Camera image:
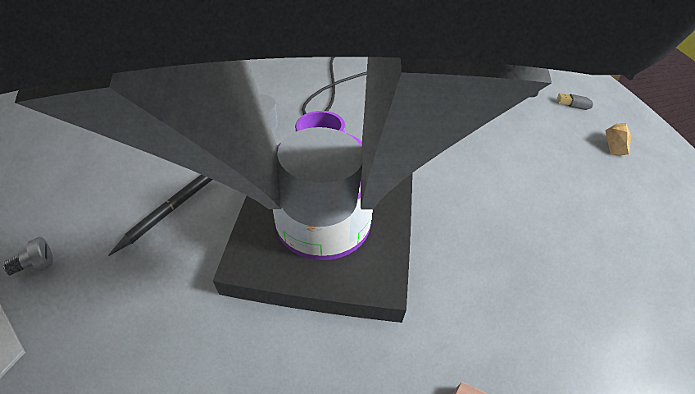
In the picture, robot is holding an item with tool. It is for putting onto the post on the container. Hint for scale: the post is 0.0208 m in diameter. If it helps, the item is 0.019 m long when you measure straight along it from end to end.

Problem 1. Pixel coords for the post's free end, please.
(320, 124)
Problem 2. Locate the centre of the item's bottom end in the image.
(318, 197)
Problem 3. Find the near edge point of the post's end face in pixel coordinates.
(320, 139)
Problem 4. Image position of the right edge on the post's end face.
(344, 123)
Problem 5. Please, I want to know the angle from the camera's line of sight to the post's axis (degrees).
53.5 degrees
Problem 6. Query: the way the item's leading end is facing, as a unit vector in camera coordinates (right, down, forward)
[-0.09, 0.69, 0.71]
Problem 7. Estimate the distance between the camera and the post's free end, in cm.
16.2 cm
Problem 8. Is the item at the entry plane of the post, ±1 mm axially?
yes
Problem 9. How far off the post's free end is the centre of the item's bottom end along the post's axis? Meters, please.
0.0010 m
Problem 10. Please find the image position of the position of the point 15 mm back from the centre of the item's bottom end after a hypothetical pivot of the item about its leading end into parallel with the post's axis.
(317, 163)
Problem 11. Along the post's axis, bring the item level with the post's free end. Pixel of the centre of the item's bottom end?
(318, 199)
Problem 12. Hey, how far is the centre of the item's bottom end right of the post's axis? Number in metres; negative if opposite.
-0.0015
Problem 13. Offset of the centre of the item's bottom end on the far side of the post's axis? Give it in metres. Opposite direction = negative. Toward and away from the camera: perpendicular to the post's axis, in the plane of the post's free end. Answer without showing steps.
-0.0414
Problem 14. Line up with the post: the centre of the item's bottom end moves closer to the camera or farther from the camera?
farther
